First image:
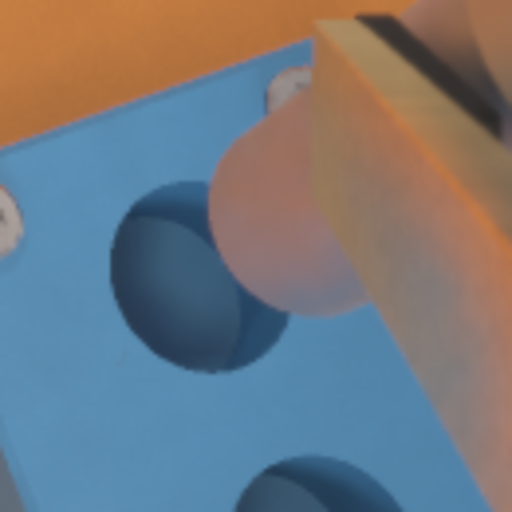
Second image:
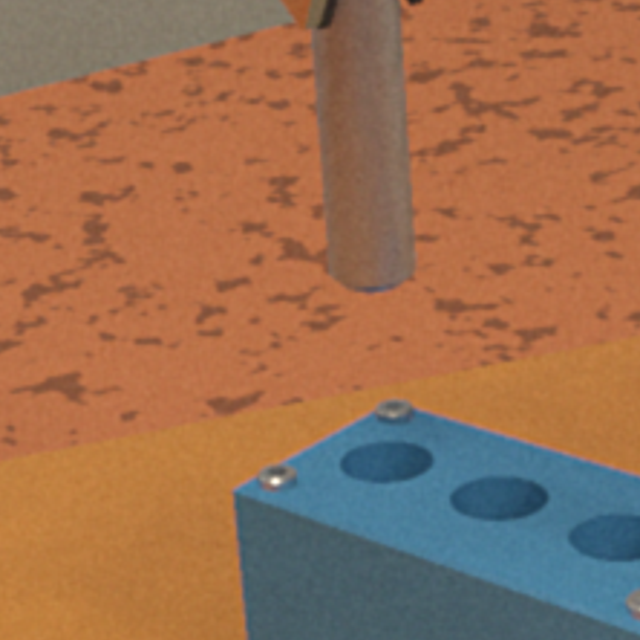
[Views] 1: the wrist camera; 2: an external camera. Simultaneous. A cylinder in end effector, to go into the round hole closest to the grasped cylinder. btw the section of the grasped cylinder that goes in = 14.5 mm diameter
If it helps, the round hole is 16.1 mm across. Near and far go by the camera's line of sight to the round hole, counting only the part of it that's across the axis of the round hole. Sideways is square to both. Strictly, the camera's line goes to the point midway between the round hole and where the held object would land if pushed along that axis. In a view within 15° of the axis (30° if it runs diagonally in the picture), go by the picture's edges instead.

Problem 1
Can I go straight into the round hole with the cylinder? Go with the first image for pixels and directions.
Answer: Yes. It's lined up and straight, so slide it straight in.
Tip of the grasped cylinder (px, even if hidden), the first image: (298, 220)
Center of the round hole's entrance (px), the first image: (201, 275)
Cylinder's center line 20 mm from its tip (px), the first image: (372, 176)
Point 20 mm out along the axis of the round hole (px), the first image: (257, 241)
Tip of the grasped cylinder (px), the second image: (373, 280)
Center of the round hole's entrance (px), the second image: (386, 461)
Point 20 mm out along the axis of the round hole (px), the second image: (379, 355)
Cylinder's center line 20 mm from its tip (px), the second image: (365, 168)
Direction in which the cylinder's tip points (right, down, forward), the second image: [0.13, 0.92, 0.37]
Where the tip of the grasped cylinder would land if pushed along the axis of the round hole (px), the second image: (386, 463)
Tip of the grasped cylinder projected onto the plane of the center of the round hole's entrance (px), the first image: (198, 281)
